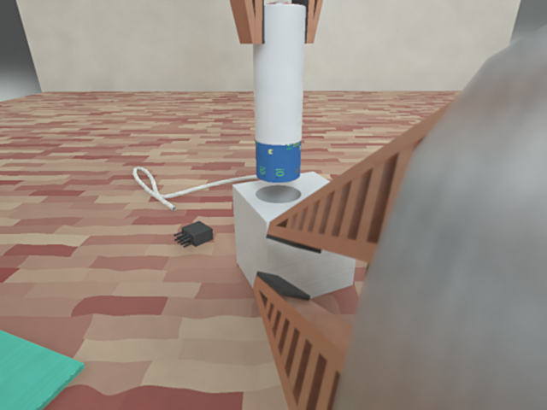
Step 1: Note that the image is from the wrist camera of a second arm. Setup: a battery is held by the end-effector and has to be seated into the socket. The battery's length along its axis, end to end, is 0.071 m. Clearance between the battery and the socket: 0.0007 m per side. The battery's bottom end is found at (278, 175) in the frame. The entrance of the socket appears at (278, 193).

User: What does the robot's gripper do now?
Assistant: It's lined up and straight, so guide it straight in.
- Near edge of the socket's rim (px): (278, 203)
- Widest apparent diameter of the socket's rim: 46 px
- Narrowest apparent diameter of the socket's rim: 18 px
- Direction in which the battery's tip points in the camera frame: [0.00, 0.90, 0.43]
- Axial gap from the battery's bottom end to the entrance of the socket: 0.0093 m
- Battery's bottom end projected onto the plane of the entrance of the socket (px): (278, 193)
